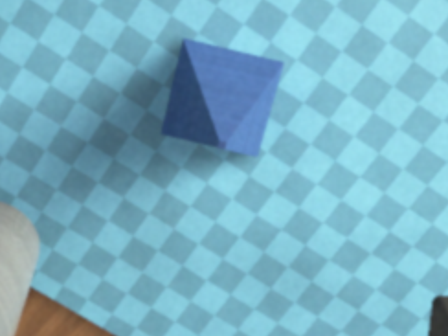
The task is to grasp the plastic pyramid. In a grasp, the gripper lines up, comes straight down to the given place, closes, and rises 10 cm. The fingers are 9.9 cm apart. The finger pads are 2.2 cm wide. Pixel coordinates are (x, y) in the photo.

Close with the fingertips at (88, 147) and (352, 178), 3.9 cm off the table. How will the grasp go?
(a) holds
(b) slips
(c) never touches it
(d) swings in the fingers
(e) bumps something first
a
